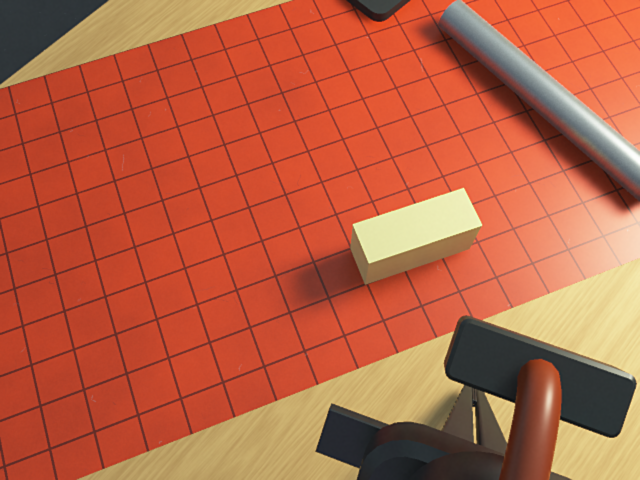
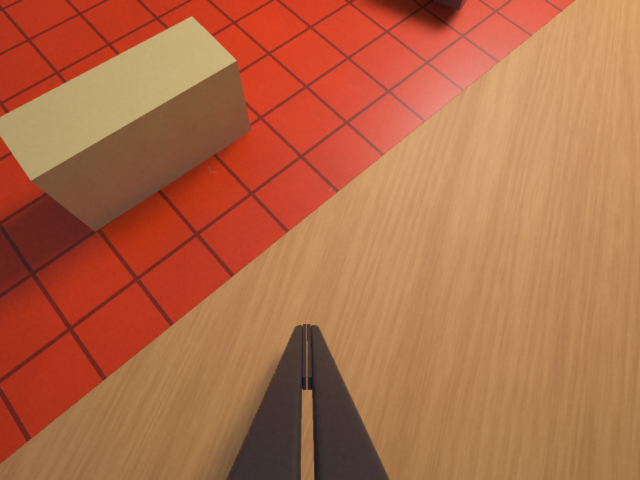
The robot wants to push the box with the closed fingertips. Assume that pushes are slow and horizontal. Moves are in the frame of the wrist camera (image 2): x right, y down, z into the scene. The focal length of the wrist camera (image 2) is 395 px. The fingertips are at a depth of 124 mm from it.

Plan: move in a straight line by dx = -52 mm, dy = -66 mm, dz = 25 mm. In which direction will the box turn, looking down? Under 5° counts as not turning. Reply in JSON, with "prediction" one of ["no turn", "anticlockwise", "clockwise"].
{"prediction": "anticlockwise"}

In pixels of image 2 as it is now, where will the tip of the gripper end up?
[170, 139]

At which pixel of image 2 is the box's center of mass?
[142, 126]
